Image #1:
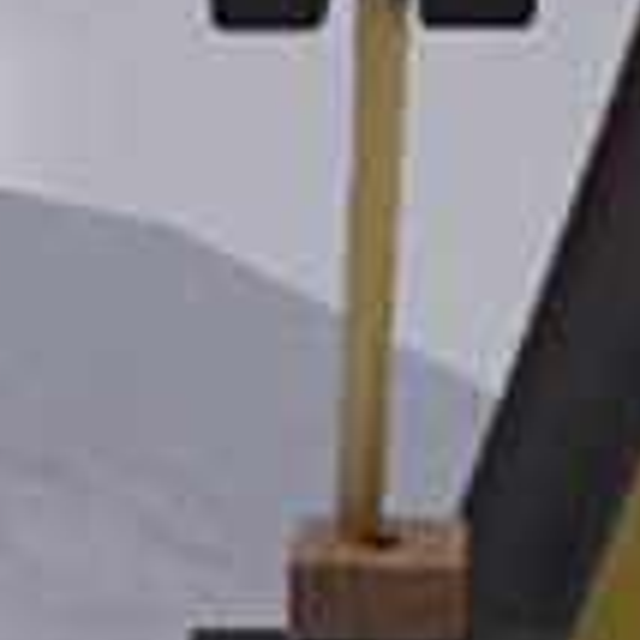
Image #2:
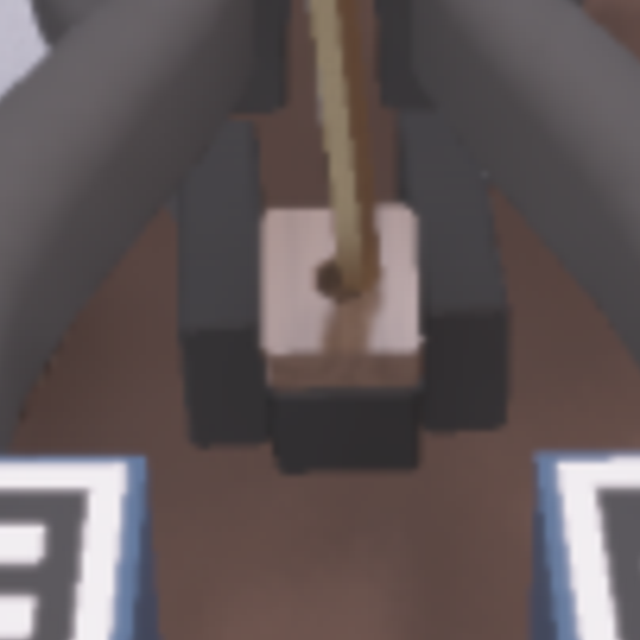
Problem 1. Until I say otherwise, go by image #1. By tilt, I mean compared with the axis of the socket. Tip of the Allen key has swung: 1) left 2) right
1
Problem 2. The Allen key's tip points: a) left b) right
a
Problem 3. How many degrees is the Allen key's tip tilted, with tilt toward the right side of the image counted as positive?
-2°
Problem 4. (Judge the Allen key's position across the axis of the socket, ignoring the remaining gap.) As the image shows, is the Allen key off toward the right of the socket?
No
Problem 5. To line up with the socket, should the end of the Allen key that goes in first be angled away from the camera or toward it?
toward
